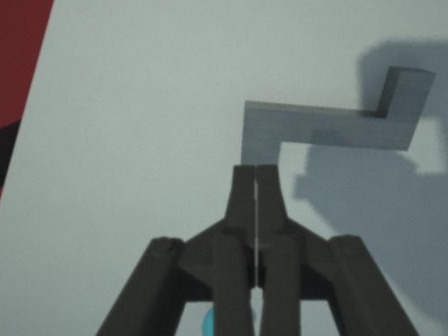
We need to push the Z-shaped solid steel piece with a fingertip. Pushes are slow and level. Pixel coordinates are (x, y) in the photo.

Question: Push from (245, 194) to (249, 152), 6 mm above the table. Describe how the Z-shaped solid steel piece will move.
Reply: It slides, and turns clockwise by about 15° (seen from above).
